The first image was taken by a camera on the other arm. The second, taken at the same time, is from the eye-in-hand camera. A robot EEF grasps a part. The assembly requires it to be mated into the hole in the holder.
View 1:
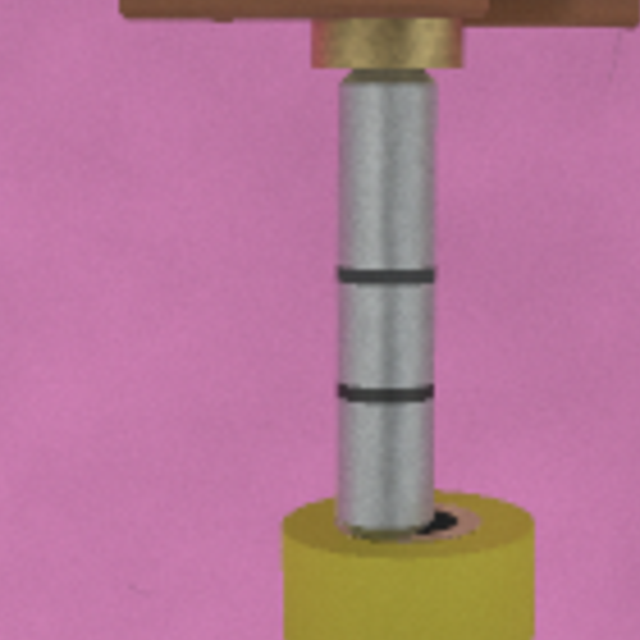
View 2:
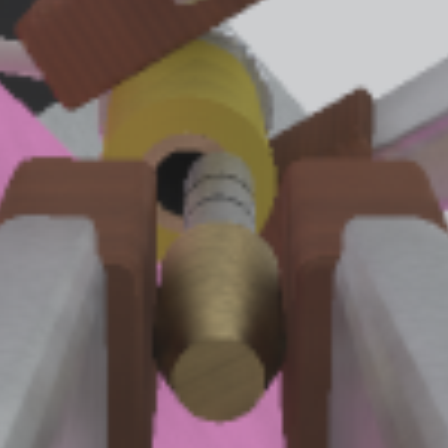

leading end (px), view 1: (385, 530)
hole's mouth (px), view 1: (407, 521)
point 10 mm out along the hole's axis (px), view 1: (406, 375)
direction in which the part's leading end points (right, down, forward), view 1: [-0.01, 0.97, 0.24]
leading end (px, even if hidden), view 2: (219, 181)
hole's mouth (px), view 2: (187, 183)
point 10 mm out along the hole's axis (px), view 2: (188, 212)
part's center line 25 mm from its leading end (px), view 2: (219, 260)
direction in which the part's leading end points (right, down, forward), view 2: [0.00, -0.13, 0.99]
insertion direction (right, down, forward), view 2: [-0.03, -0.14, 0.99]
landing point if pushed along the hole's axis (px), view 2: (219, 181)
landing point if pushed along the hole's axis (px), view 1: (385, 533)

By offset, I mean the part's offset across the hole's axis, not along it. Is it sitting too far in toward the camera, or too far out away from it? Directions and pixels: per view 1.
Too far in toward the camera

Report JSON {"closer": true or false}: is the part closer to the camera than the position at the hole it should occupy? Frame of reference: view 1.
{"closer": true}

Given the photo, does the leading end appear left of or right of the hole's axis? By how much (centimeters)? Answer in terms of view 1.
0.15 cm left

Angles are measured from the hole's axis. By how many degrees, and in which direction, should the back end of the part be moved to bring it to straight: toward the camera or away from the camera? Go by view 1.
2°, toward the camera

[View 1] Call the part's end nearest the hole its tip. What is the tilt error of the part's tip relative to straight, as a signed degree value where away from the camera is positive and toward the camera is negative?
-2°
